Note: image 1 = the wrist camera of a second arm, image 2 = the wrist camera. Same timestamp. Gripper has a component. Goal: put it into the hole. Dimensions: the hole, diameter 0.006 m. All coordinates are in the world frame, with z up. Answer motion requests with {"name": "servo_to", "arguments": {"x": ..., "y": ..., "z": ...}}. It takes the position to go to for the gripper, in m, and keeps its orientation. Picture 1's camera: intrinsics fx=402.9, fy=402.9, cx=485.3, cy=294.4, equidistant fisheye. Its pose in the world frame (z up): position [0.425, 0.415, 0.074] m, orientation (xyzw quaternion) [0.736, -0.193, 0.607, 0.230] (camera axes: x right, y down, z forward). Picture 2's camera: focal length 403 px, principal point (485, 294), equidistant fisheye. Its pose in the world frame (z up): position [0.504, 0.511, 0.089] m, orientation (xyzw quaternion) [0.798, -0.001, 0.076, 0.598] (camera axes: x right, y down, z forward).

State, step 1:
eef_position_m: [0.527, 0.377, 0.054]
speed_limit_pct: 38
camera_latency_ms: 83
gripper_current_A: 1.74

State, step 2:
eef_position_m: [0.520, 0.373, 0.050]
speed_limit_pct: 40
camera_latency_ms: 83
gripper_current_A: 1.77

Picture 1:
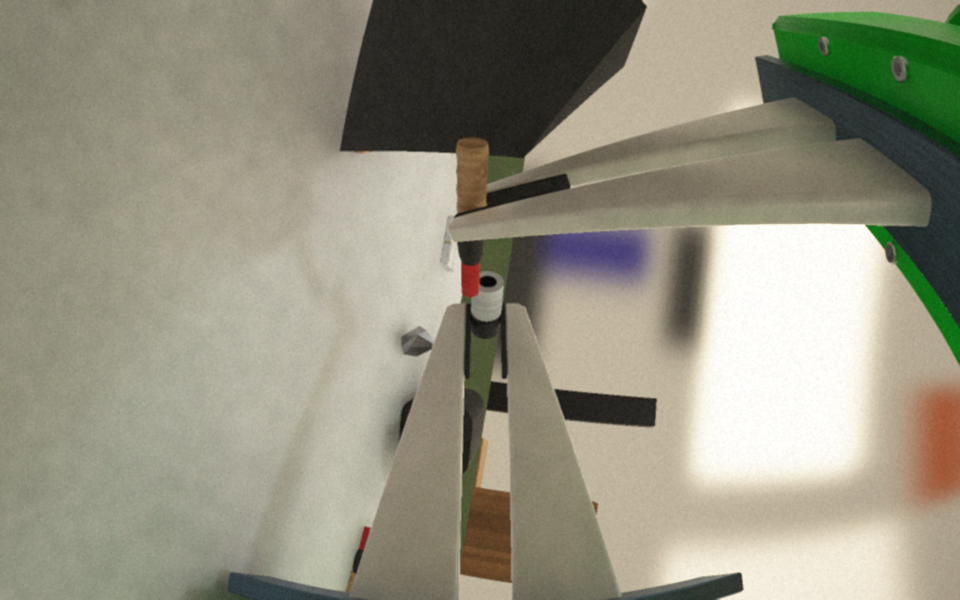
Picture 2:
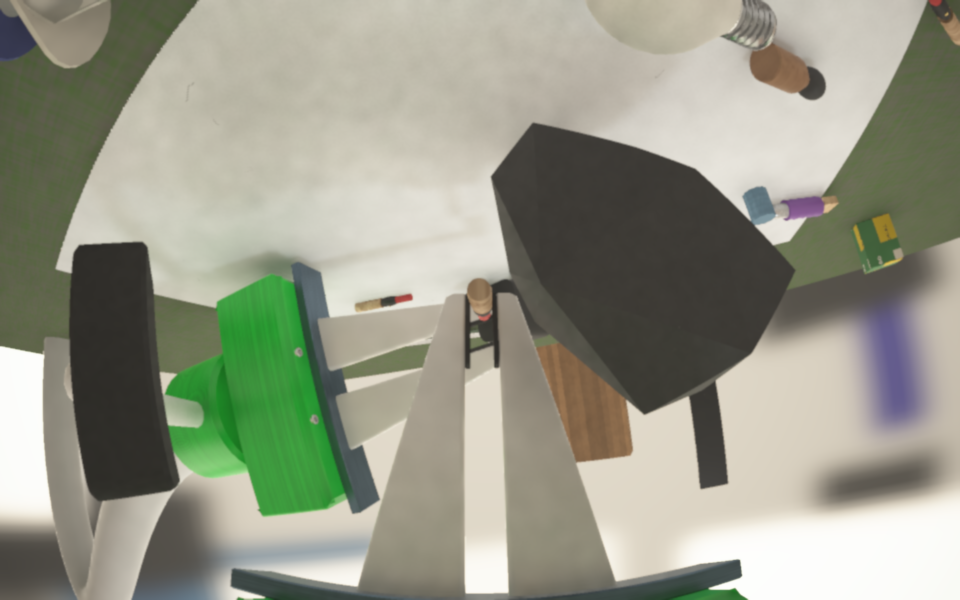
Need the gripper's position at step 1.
[0.527, 0.377, 0.054]
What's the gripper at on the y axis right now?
0.373
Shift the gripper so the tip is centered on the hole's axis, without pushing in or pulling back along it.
{"name": "servo_to", "arguments": {"x": 0.528, "y": 0.374, "z": 0.054}}
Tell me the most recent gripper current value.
1.77 A
